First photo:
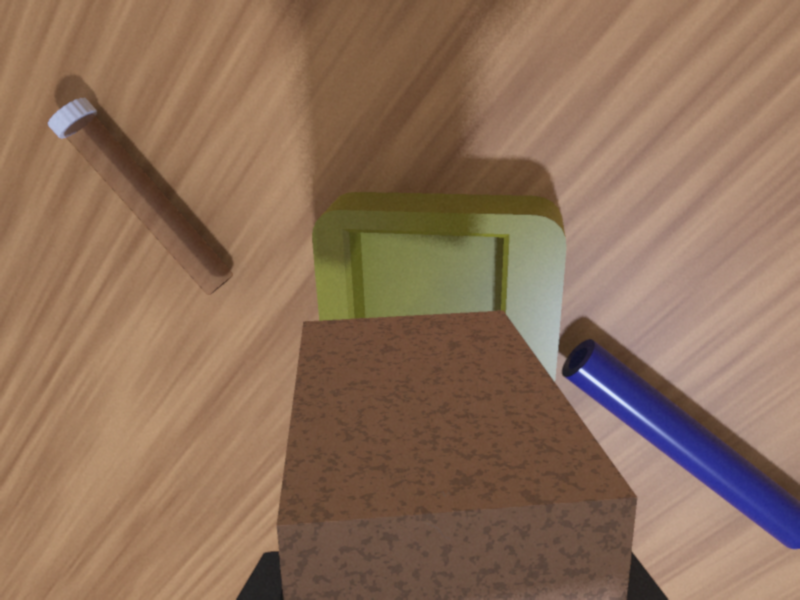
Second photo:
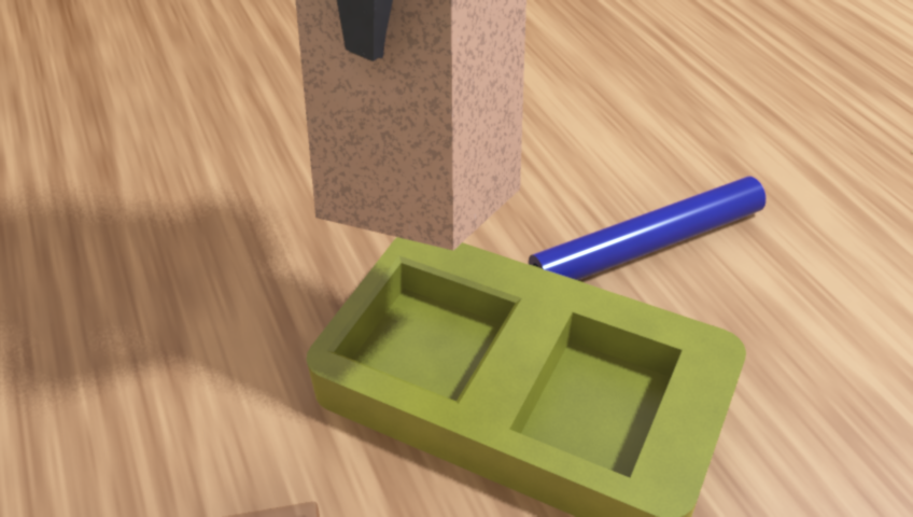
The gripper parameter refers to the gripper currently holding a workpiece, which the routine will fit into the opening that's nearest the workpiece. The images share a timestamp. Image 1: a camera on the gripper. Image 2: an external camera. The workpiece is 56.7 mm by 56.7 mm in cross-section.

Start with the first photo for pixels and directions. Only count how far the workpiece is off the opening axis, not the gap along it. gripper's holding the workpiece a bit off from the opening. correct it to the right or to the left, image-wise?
to the left
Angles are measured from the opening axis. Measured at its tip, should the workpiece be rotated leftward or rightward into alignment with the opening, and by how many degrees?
Rightward, 13°
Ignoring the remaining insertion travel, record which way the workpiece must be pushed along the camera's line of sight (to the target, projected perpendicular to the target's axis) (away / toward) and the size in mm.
Away, 1.2 mm
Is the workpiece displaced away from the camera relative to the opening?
No
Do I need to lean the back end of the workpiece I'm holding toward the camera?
No.
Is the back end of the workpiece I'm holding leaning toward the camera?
Yes.
